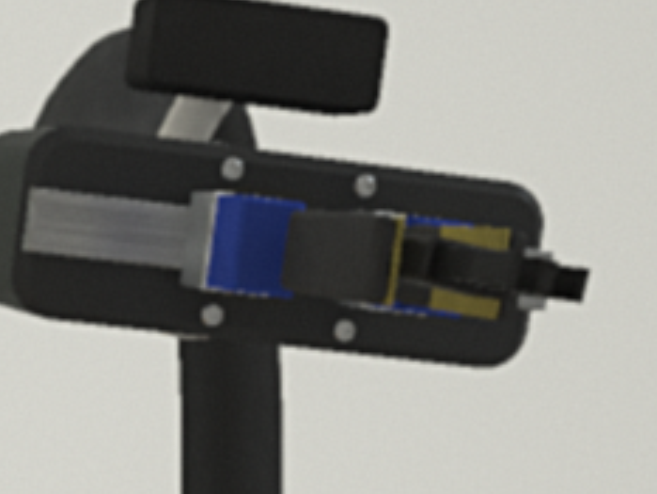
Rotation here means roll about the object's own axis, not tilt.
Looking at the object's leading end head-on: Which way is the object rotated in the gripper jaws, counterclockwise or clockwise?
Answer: Clockwise
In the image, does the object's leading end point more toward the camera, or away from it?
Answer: Toward
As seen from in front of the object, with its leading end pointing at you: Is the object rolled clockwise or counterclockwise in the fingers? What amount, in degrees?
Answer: 6.1° clockwise
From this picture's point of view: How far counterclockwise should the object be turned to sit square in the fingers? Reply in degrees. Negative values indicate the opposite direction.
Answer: 6.1
